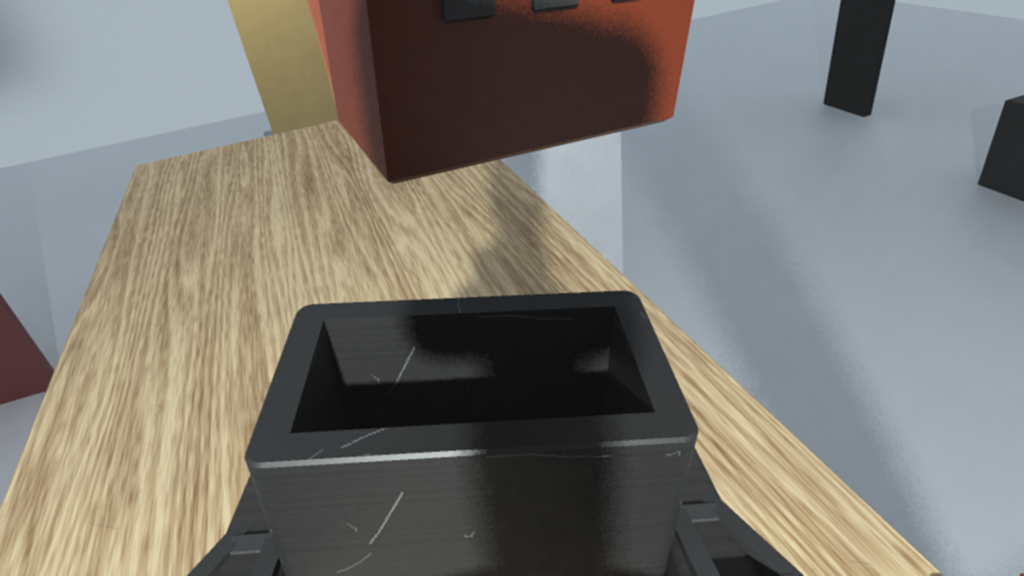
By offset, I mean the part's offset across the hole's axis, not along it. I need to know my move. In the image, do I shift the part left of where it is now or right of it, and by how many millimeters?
Left of it, 4.9 mm
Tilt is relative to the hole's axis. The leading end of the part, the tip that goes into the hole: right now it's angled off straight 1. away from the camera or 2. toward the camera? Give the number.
1
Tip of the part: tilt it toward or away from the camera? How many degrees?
Toward, 4°
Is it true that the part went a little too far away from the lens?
Yes
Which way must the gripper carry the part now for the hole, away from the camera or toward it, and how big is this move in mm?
Toward the camera, 13.8 mm.
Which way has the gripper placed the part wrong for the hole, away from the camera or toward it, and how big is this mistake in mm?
Away from the camera, 13.8 mm.
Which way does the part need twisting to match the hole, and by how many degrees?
Clockwise, 24°
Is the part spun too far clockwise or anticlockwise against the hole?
anticlockwise
